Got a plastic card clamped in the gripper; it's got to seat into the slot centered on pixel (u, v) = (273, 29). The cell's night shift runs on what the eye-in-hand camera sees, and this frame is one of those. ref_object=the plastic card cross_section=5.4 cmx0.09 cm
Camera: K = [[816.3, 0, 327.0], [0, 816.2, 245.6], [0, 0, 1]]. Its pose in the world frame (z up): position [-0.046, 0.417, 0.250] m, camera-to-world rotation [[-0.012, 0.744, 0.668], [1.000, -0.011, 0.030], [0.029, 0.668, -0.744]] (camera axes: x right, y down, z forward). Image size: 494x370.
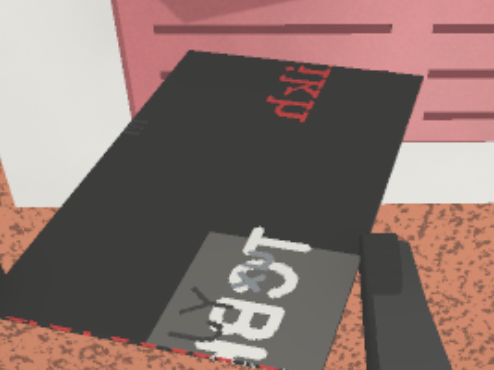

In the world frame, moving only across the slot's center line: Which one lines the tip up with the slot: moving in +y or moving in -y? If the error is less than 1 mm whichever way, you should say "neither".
-y
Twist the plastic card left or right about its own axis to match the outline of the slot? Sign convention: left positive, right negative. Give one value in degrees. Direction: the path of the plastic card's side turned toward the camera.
-2
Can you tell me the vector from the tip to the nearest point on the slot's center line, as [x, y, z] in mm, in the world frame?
[-1.1, -6.9, 0.0]
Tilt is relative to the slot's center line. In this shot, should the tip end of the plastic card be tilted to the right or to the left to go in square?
It should be tilted to the left.
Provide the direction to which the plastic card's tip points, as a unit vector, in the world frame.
[0.01, 0.28, -0.96]
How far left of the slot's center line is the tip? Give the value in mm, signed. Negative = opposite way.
-6.9
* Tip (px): x=303, y=63
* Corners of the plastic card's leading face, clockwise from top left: x=195, y=50, x=417, y=74, x=417, y=78, x=195, y=53
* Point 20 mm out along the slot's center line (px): x=271, y=73
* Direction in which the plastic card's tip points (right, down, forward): [0.25, -0.64, 0.73]
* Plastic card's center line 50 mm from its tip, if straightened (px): x=305, y=206
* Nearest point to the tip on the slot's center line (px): x=271, y=59
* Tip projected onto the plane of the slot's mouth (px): x=302, y=33
